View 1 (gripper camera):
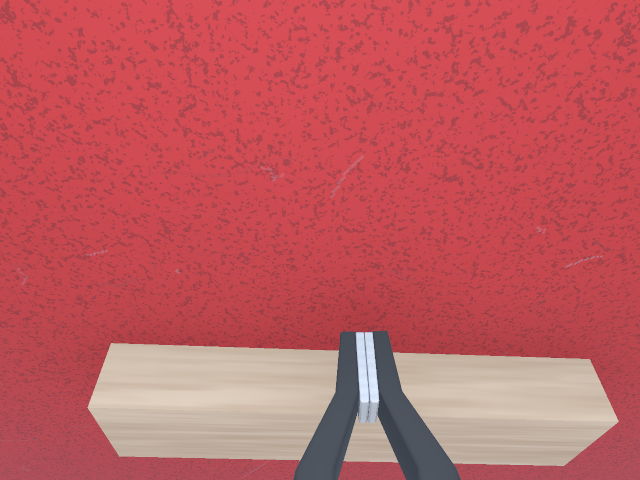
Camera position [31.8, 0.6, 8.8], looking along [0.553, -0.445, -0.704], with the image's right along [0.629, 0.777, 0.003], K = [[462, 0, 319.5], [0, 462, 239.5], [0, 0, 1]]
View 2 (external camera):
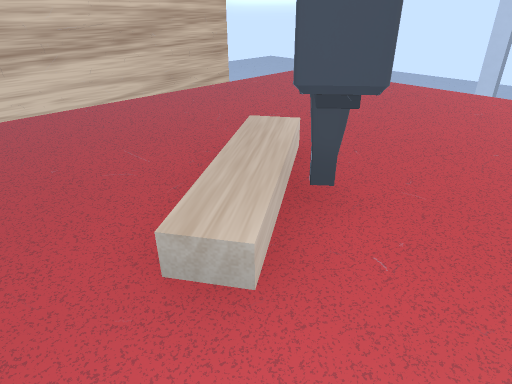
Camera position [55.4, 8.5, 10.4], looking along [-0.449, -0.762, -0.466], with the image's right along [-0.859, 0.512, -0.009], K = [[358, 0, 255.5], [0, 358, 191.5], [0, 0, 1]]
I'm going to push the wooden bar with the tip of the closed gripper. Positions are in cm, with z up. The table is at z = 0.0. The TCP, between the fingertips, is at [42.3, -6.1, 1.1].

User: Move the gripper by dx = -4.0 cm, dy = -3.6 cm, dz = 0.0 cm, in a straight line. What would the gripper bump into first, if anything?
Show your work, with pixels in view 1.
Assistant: Path of the gripper's tip: [363, 343] to [185, 329]
Height above the table: 1.1 cm to 1.1 cm
Nothing is in the way.
Answer: Nothing
